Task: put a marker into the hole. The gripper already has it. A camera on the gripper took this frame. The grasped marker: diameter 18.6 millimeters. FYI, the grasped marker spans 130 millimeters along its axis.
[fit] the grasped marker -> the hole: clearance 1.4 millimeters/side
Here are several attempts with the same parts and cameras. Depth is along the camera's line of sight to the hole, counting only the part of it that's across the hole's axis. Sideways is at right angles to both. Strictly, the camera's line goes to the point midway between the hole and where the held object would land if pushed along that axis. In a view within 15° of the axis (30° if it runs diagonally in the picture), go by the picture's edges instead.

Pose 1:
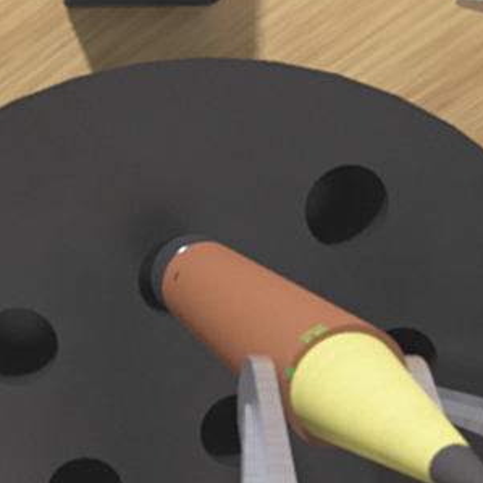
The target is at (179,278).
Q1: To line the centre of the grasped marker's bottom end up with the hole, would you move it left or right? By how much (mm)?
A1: Right, 1.8 mm
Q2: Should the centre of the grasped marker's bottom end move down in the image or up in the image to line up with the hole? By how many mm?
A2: Down, 6.1 mm
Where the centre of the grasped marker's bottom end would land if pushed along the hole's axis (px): (173,255)
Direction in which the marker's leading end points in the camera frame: [-0.12, -0.31, 0.94]

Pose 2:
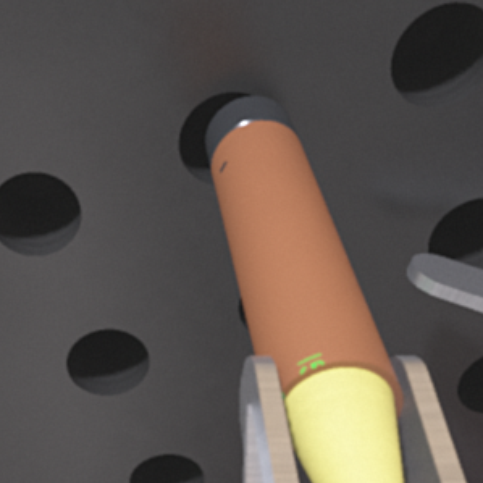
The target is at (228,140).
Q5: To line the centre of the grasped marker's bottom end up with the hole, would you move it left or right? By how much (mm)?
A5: Left, 4.3 mm
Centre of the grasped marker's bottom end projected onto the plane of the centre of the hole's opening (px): (247,134)
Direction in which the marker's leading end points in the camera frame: [0.01, -0.66, 0.75]

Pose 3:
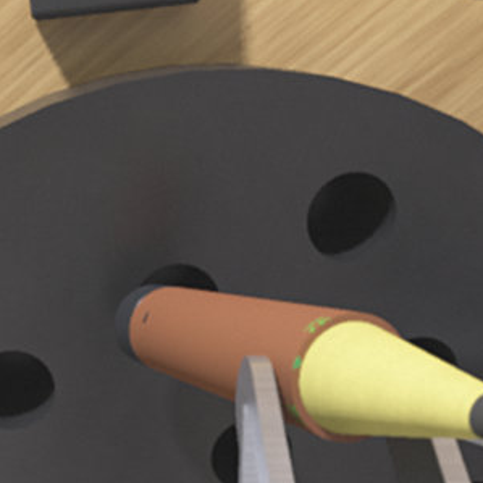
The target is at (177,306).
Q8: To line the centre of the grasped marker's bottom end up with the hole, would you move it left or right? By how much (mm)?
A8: Right, 7.3 mm
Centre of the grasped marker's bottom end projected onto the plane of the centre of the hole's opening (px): (145,310)
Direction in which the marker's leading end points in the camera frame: [-0.23, -0.17, 0.96]

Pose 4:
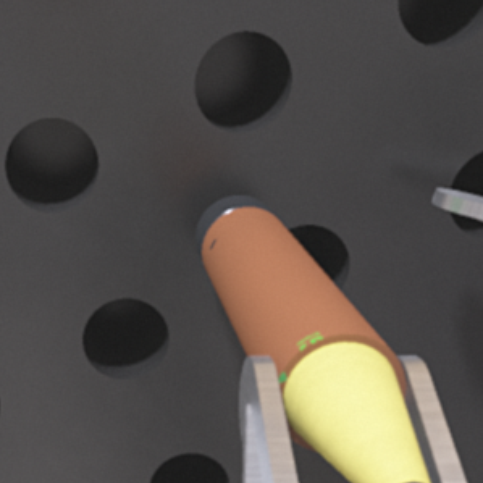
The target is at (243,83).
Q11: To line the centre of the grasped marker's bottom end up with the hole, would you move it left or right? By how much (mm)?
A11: Right, 0.4 mm
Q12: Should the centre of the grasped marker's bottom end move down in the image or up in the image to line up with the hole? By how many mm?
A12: Up, 32.2 mm
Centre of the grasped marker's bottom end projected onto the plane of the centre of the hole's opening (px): (230,227)
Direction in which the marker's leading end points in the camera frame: [0.00, -0.42, 0.91]

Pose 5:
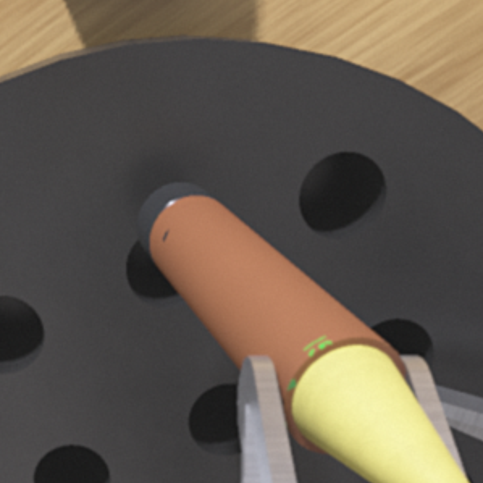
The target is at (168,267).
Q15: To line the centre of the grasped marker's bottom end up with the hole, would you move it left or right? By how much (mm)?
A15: Right, 1.2 mm
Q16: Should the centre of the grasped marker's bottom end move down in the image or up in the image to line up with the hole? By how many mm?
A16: Down, 16.2 mm
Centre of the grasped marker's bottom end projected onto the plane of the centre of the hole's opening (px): (166,203)
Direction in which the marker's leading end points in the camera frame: [-0.17, -0.45, 0.88]

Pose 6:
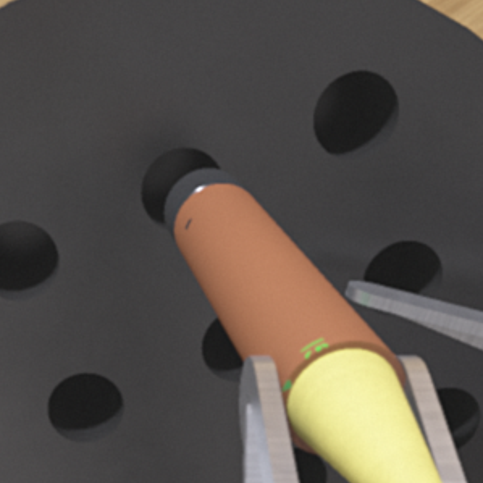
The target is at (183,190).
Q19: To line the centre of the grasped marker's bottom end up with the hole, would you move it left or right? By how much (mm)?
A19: Left, 0.1 mm
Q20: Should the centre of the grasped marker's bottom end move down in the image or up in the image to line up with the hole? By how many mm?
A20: Down, 2.0 mm
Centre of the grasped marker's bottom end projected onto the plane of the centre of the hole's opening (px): (183,182)
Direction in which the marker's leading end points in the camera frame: [-0.09, -0.49, 0.87]

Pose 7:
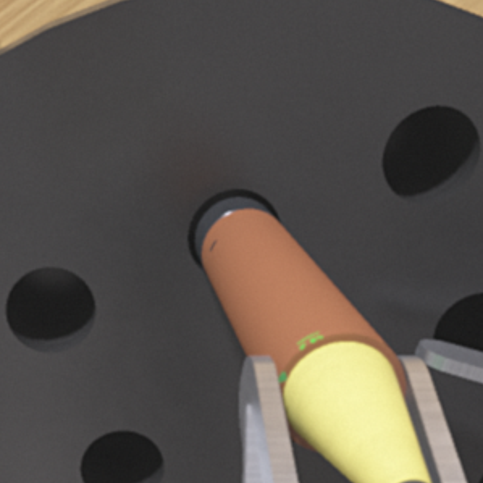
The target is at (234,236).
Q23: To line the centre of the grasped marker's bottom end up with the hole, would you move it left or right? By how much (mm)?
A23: 0.0 mm
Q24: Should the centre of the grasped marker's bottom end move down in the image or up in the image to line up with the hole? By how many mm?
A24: 0.0 mm
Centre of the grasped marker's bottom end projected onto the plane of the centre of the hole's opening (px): (234,236)
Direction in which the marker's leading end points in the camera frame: [0.00, -0.41, 0.91]

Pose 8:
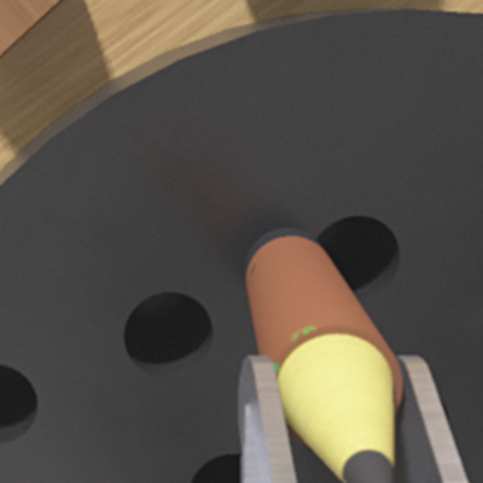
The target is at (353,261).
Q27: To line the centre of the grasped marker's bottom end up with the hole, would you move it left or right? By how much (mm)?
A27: Right, 16.4 mm
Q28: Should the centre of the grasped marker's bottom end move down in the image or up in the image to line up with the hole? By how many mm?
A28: Up, 0.8 mm
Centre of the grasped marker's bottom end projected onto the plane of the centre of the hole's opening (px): (282,265)
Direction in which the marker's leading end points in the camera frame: [0.14, -0.33, 0.93]
